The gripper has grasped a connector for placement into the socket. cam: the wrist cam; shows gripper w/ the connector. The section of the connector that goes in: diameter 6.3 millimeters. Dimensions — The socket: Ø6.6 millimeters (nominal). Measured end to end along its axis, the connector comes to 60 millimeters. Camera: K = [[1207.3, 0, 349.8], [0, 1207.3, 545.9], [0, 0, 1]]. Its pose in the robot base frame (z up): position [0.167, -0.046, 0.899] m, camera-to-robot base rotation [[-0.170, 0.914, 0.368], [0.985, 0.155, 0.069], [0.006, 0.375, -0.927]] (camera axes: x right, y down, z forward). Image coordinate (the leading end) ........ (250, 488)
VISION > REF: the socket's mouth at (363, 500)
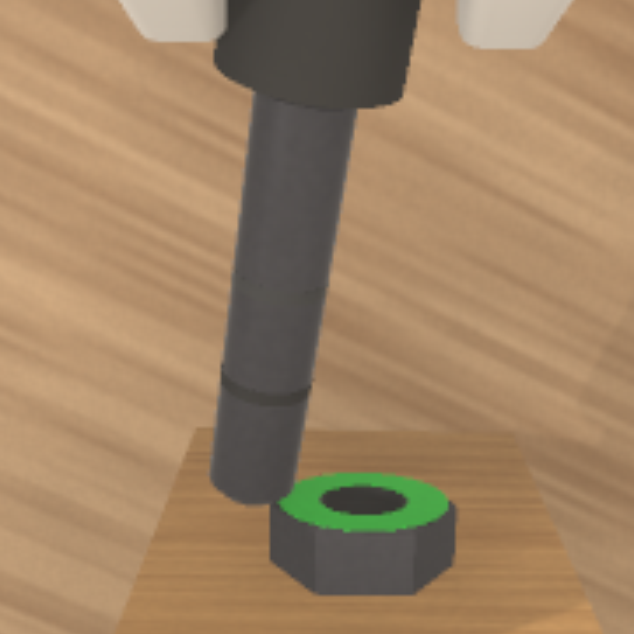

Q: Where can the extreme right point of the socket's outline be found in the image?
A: (408, 500)

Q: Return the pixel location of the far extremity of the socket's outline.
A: (362, 485)

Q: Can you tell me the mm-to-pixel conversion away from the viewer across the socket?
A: 4.6

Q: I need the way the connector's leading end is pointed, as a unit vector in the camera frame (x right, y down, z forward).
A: [-0.16, 0.79, 0.59]

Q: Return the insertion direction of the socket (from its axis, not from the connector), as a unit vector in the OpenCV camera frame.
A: [-0.02, 0.93, 0.37]

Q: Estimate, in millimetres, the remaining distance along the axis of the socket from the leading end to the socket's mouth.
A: 0.8 mm

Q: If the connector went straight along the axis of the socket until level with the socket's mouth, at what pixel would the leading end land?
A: (250, 498)

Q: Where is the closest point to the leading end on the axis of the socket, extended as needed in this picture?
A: (364, 490)

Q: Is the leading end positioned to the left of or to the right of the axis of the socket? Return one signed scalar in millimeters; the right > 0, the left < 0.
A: -8.4

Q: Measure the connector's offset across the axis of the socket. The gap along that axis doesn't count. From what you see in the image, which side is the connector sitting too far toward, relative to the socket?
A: The left

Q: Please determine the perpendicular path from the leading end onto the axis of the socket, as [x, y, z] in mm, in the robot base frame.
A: [-1.3, 8.3, -0.1]

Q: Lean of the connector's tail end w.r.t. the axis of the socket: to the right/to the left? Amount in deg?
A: Right, 8 degrees

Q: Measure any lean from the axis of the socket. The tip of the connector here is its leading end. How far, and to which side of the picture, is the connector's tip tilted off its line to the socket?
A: 8° to the left

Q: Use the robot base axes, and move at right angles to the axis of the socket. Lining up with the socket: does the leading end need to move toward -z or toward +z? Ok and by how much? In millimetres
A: -z, 0.1 mm

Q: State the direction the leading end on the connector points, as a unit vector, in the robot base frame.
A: [0.97, 0.00, -0.26]

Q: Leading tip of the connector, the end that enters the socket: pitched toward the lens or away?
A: Away

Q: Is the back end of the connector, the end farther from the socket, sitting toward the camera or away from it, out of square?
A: Toward the camera
